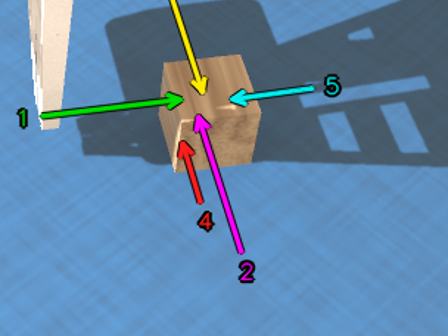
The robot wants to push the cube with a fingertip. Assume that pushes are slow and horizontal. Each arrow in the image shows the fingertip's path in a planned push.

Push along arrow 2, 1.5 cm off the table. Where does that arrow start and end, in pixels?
From (241, 251) to (198, 117)

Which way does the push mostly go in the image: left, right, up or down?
up

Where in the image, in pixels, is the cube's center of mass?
(207, 113)

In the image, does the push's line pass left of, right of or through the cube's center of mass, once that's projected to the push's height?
Left of it

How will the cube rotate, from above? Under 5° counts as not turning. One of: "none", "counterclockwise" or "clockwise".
clockwise
